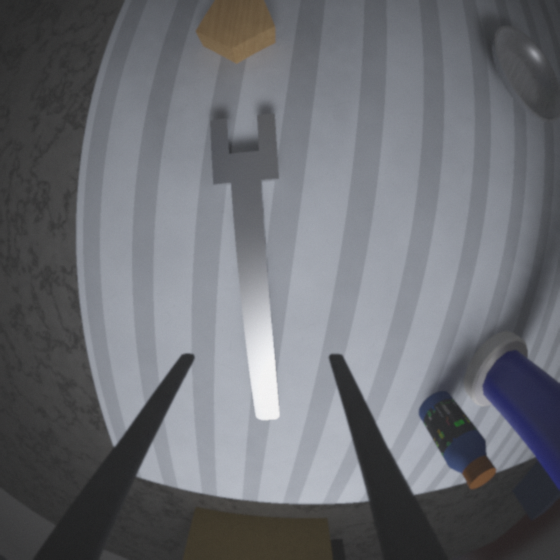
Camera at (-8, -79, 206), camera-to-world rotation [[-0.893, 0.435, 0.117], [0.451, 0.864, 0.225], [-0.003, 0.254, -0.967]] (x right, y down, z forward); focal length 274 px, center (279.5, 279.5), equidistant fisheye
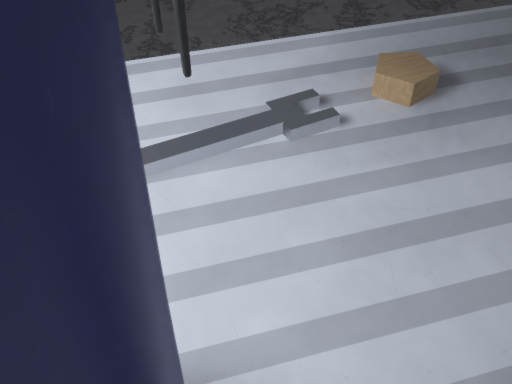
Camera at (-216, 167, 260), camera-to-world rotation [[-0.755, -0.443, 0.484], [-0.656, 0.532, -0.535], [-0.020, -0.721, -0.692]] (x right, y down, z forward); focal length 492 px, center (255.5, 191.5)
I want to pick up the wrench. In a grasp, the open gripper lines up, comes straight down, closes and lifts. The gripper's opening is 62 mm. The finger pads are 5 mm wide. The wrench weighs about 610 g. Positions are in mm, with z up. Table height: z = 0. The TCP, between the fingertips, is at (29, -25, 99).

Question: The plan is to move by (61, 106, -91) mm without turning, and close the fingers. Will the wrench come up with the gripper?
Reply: No

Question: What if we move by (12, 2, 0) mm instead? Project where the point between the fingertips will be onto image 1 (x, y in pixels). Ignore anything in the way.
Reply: (240, 371)

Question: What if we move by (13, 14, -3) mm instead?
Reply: (252, 387)

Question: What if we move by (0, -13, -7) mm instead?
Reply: (248, 328)

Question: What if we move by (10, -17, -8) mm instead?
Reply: (226, 329)

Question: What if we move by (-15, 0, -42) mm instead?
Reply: (287, 311)

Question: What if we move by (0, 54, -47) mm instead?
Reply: (302, 382)

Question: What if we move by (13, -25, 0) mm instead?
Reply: (207, 325)

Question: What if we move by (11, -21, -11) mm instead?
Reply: (221, 321)
